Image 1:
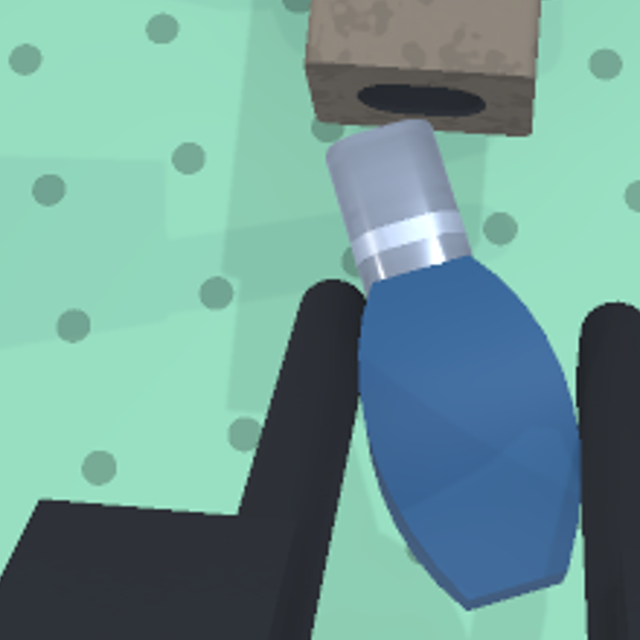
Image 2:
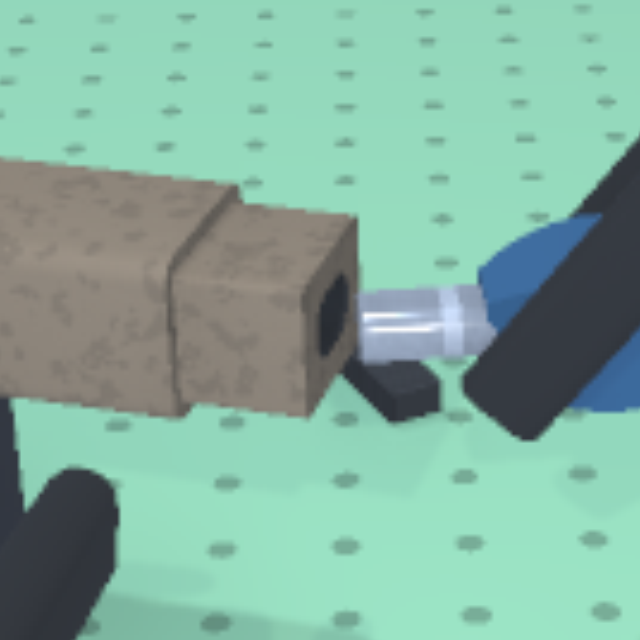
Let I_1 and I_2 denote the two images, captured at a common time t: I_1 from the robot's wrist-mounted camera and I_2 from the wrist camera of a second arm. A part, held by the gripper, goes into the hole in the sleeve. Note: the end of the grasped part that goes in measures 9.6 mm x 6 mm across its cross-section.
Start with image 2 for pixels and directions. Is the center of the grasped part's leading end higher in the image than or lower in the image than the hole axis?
lower
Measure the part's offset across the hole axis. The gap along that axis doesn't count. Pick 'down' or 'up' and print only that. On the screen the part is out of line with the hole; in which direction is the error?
down
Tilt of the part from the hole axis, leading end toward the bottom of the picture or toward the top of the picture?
down
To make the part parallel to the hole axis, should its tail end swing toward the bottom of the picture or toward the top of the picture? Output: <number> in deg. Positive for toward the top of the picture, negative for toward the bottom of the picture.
-11
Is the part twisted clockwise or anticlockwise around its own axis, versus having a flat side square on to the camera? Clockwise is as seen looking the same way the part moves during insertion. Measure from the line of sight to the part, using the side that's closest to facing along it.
anticlockwise
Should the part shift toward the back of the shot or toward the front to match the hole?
Toward the back
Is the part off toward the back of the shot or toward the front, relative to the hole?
Toward the front
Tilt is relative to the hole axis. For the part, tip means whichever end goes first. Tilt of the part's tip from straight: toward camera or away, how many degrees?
Toward, 18°
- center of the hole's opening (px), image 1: (421, 100)
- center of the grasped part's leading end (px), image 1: (377, 139)
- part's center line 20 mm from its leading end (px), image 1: (444, 356)
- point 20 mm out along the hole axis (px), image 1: (401, 324)
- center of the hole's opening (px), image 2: (332, 315)
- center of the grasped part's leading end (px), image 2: (359, 327)
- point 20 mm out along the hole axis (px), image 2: (512, 338)
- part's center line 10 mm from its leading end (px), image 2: (452, 321)
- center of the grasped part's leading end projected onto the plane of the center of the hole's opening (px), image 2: (322, 322)
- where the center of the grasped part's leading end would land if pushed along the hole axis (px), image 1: (381, 94)
